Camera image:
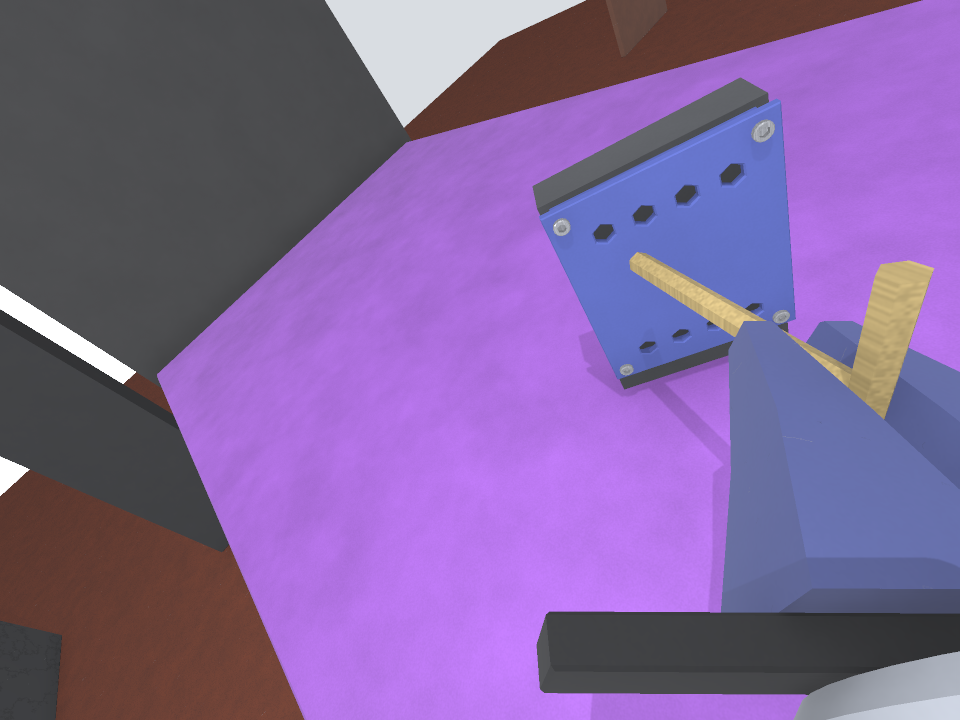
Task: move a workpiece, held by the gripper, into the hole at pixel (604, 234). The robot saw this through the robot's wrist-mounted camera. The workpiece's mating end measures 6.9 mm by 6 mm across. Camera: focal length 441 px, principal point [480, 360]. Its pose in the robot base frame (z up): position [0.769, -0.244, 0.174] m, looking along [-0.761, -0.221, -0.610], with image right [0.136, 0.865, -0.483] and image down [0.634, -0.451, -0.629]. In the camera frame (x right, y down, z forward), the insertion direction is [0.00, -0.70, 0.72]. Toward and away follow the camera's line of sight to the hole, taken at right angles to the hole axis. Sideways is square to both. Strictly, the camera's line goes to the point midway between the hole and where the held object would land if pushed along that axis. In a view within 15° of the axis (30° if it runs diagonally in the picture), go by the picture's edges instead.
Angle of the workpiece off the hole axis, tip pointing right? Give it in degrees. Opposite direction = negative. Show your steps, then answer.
Tip at [637, 261]
50 mm back along its center line: [754, 331]
If it were straight, that would be at [689, 369]
The difference has a component of 75.6 px right
At about 4.65 px/mm, that's 75.6 / 4.65 = 16.3 mm
Its tail end leans asin(16.3 / 50) = 19° that way, so its tip points left
Final answer: -19
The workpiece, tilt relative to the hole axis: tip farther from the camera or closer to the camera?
Farther
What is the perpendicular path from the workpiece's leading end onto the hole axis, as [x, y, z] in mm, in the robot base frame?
[-1.0, -6.3, 7.3]
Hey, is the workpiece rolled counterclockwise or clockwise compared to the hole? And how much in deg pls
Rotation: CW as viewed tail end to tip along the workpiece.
12° clockwise
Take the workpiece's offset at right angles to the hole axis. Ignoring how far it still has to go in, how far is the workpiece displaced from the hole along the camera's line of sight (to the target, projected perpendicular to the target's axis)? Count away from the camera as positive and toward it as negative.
+7.6 mm
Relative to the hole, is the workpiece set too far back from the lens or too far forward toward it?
Too far back from the lens, 7.6 mm.
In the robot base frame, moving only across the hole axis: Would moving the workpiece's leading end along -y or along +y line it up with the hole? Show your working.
Move right ≈ -6.0 mm, along [0.16, 0.99, 0.05]
Move farther from the camera ≈ -7.6 mm, along [0.01, 0.05, -1.00]
y: -6.0 × 0.99 + -7.6 × 0.05 = -6.3 mm
Final answer: -y
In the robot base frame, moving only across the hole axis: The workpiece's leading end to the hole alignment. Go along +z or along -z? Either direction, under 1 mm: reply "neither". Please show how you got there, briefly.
Move right ≈ -6.0 mm, along [0.16, 0.99, 0.05]
Move farther from the camera ≈ -7.6 mm, along [0.01, 0.05, -1.00]
z: -6.0 × 0.05 + -7.6 × -1.0 = 7.3 mm
Final answer: +z
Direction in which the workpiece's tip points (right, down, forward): [-0.26, -0.52, 0.82]
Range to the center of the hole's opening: 16.2 cm
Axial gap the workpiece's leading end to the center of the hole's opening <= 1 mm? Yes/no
No
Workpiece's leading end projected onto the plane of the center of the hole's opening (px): [628, 243]
